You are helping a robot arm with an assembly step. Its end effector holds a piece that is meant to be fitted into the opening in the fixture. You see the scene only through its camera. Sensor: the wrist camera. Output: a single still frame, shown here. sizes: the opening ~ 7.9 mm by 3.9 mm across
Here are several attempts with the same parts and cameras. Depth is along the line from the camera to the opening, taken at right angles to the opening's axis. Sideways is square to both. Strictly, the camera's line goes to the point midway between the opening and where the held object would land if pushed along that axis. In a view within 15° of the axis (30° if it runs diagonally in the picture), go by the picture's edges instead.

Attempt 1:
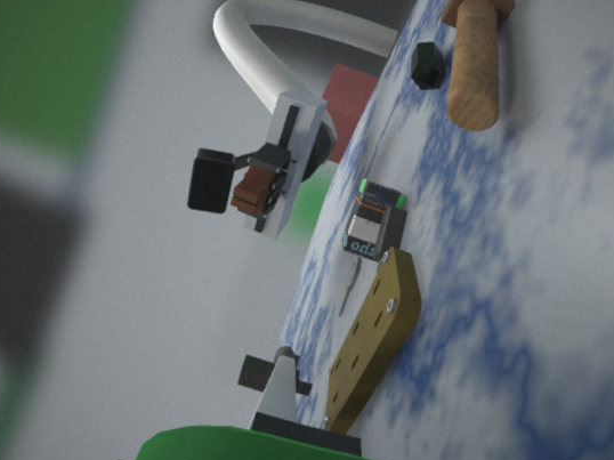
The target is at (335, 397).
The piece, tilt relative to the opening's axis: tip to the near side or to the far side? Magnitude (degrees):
0°
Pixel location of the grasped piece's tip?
(310, 390)

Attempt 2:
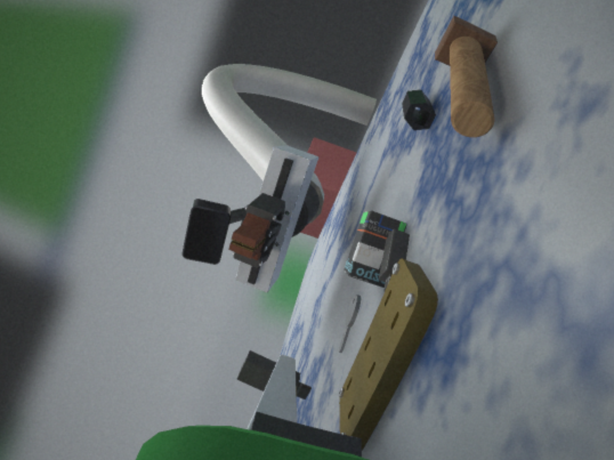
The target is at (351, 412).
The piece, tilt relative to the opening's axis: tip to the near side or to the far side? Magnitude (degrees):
4° to the far side
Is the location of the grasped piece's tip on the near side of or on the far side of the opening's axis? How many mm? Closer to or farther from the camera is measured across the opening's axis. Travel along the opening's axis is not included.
4.4 mm to the far side
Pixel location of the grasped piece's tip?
(308, 393)

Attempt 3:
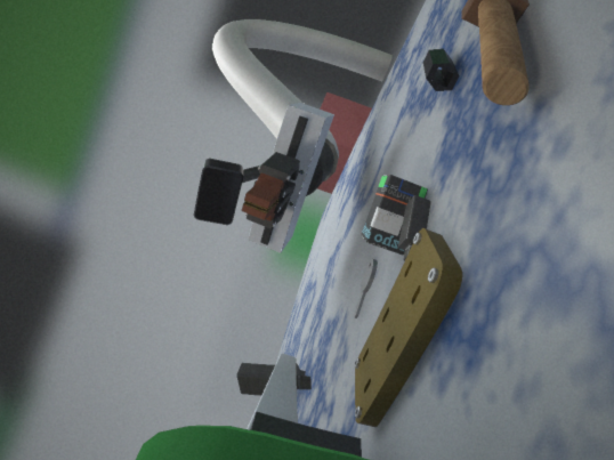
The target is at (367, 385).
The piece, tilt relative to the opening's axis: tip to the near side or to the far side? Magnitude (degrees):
16° to the near side
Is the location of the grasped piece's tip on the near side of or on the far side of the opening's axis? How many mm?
5.5 mm to the far side
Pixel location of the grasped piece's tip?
(310, 383)

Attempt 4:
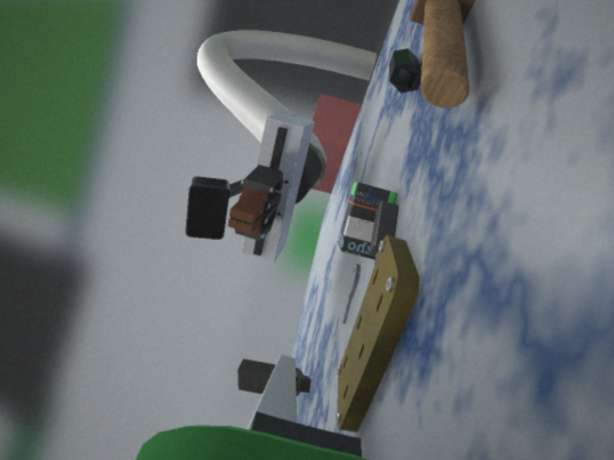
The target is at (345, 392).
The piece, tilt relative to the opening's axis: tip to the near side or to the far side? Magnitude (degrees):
9° to the near side
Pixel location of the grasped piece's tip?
(310, 386)

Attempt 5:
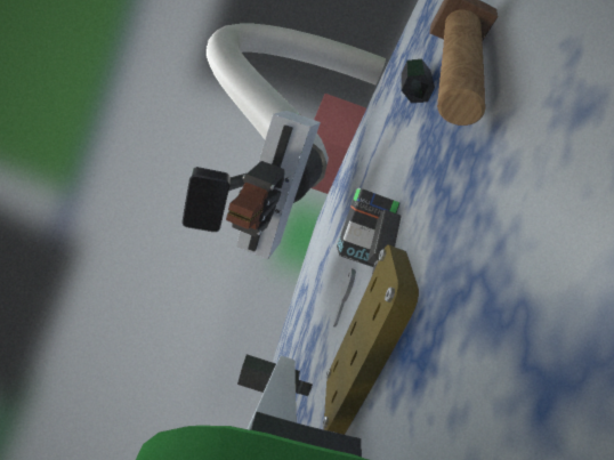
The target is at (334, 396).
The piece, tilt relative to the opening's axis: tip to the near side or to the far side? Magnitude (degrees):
0°
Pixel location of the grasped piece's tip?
(310, 390)

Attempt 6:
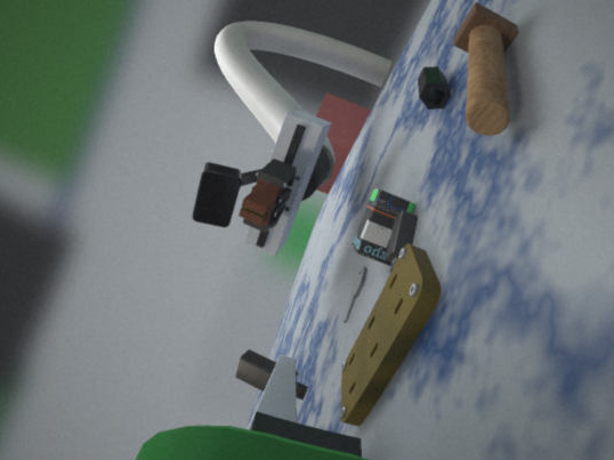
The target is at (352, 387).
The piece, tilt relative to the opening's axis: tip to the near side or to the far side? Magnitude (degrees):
16° to the near side
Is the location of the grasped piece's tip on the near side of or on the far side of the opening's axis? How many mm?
8.2 mm to the near side
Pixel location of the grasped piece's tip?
(305, 393)

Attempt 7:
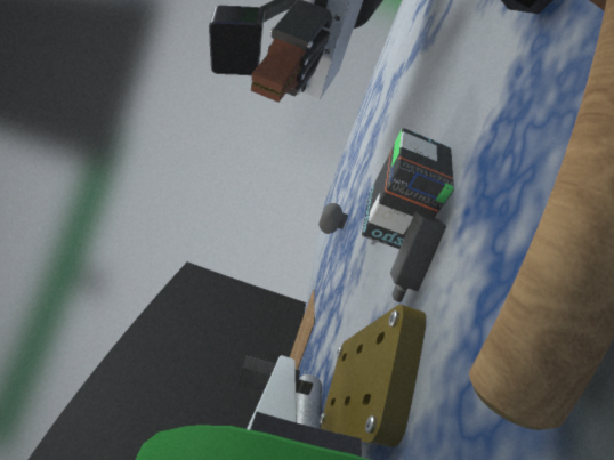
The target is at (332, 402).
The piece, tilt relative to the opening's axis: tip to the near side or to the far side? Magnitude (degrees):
1° to the far side
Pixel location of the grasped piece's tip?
(310, 389)

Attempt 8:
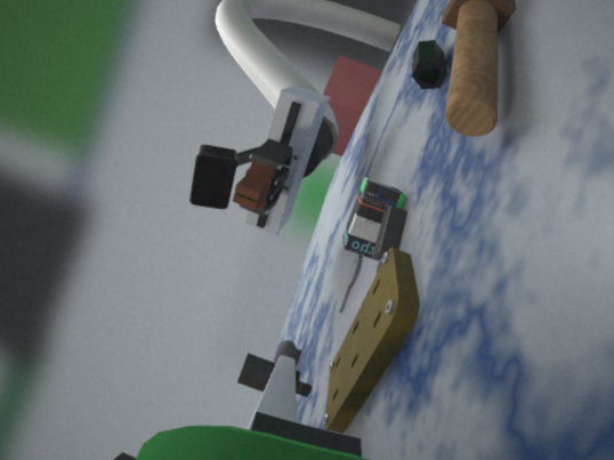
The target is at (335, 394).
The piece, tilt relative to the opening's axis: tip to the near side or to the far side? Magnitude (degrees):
3° to the far side
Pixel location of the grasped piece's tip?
(309, 391)
